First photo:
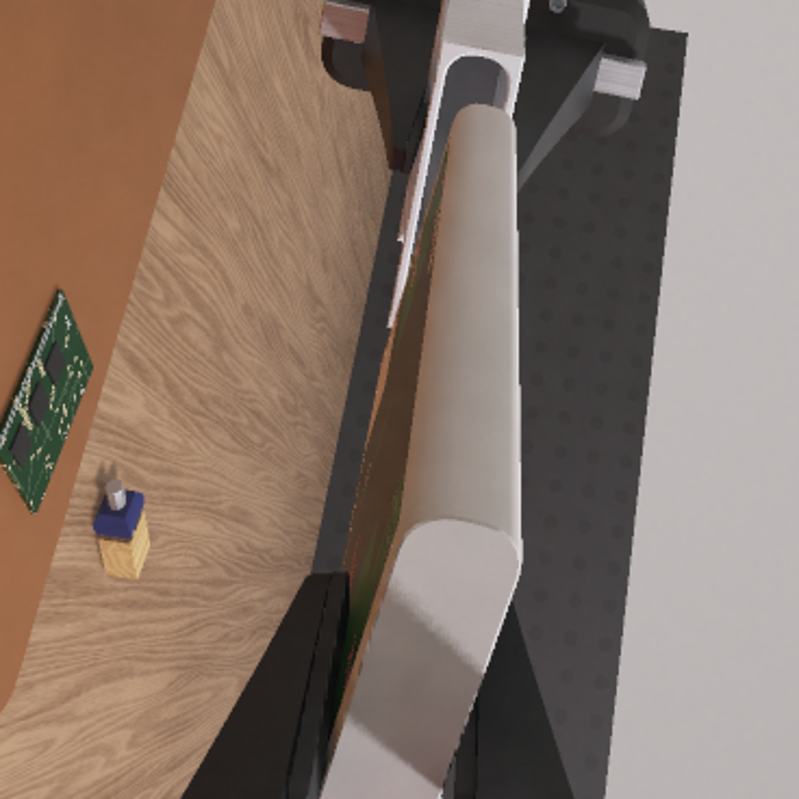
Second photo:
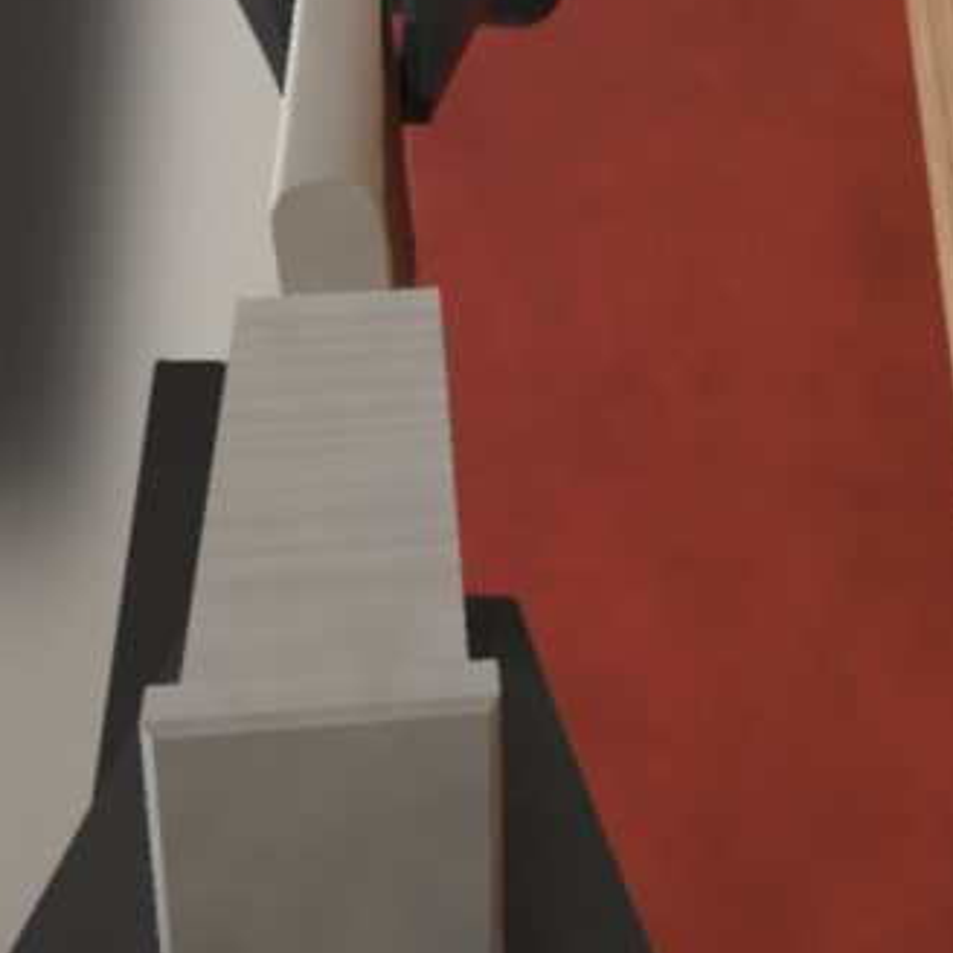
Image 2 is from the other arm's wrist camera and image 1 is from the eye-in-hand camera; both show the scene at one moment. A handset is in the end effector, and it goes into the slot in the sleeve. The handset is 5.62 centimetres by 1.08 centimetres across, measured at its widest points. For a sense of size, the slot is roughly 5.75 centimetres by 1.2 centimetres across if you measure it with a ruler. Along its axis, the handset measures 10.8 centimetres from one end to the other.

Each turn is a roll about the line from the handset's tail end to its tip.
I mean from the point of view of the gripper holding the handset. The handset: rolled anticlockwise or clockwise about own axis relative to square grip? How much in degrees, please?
clockwise, 15°
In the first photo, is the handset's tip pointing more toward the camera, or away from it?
away
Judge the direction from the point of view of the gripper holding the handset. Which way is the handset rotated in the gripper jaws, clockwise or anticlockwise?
clockwise
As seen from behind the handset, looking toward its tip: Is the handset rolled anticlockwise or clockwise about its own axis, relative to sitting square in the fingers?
clockwise
